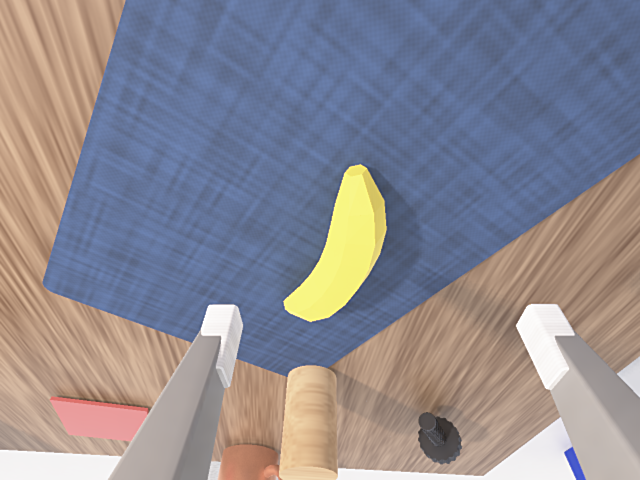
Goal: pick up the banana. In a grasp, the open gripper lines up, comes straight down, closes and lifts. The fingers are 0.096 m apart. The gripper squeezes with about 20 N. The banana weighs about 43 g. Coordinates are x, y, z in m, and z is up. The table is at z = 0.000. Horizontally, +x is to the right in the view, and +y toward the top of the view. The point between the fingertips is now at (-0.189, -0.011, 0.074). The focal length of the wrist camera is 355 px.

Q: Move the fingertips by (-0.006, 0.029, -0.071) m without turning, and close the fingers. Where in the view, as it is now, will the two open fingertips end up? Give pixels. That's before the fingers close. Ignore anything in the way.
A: (248, 145) and (466, 142)

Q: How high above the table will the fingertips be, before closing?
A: 0.002 m

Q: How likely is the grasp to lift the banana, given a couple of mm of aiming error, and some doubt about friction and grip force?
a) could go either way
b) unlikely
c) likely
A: b
